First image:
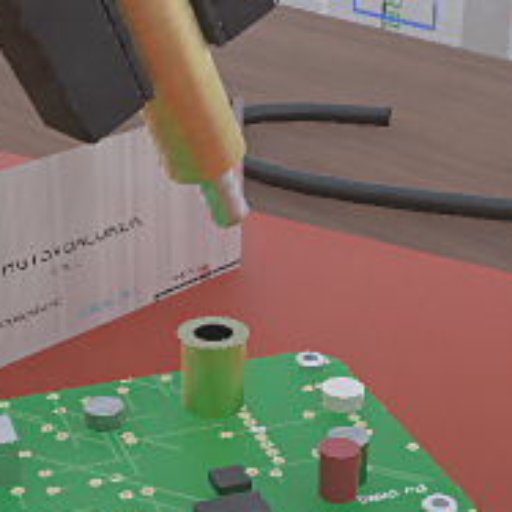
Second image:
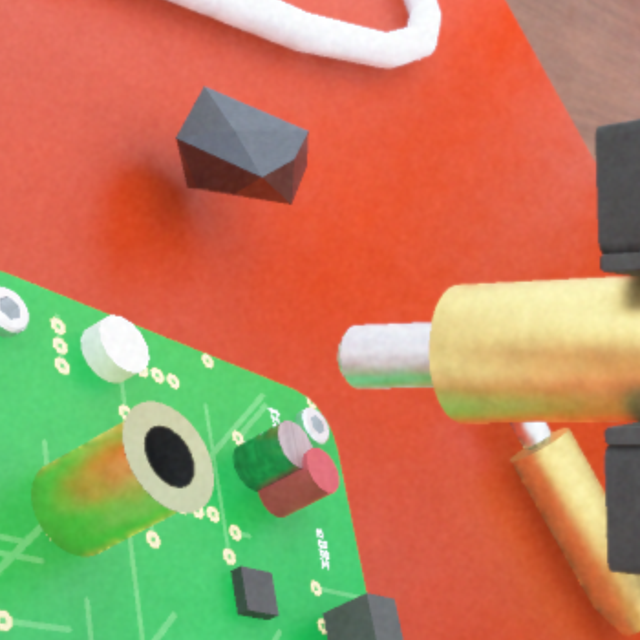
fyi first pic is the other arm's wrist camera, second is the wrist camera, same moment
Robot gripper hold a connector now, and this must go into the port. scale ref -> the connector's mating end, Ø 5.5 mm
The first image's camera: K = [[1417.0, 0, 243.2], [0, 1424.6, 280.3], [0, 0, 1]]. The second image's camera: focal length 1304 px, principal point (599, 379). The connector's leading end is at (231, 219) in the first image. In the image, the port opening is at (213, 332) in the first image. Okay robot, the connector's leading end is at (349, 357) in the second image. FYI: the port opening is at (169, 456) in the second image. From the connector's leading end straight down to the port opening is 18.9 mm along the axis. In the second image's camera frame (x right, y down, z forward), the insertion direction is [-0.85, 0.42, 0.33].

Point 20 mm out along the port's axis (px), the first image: (213, 207)
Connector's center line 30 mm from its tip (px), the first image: (157, 42)
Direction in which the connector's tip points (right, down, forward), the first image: [0.32, 0.74, 0.59]
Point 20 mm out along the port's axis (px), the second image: (344, 362)
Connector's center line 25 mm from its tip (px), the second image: (618, 349)
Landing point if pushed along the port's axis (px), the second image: (188, 444)
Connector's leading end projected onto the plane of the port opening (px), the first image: (231, 338)

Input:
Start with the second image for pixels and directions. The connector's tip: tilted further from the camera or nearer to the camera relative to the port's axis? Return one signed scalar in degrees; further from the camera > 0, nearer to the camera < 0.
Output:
7

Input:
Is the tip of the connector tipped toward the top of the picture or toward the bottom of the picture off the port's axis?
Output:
Up

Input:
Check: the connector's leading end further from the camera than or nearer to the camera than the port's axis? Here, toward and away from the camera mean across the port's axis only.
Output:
Further

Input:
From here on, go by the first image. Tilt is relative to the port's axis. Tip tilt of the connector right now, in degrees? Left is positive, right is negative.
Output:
-19°

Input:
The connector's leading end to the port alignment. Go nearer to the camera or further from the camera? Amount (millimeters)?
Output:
Further, 1.8 mm

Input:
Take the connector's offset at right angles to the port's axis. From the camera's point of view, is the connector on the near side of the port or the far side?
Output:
The near side.
